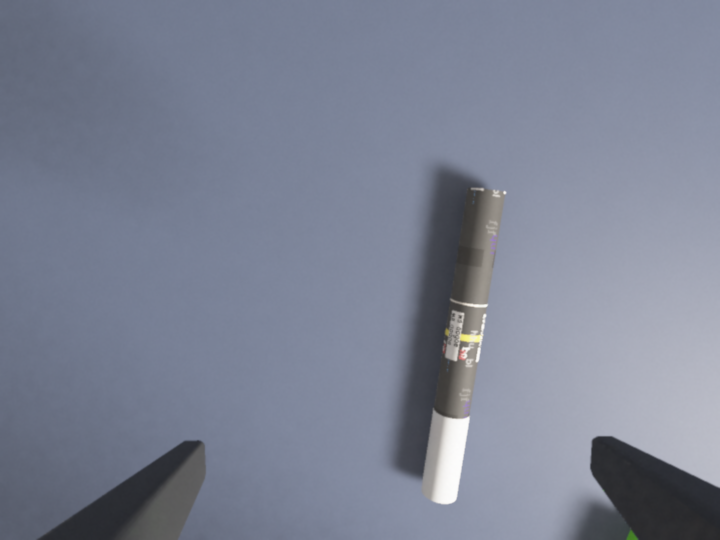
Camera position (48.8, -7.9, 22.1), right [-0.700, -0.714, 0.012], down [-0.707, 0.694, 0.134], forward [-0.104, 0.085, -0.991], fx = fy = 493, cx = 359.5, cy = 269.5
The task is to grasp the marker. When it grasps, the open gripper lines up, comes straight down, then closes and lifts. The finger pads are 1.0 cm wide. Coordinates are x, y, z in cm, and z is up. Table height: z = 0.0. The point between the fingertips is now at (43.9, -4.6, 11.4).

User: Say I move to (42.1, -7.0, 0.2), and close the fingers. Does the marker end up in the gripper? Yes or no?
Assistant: Yes
